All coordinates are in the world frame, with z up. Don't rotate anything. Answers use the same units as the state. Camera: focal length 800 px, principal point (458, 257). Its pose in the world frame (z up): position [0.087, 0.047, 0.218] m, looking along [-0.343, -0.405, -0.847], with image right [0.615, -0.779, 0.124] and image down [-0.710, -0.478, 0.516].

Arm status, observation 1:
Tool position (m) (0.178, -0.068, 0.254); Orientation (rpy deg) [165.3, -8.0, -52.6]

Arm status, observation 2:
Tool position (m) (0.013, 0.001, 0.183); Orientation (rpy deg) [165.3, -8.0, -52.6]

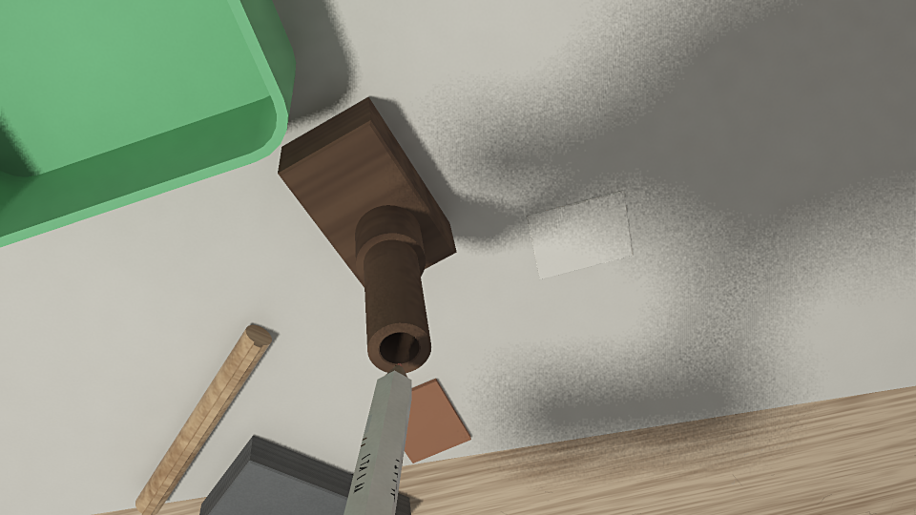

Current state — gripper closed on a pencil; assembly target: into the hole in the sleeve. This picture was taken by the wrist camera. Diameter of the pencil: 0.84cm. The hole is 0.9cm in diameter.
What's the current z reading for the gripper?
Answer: 0.183
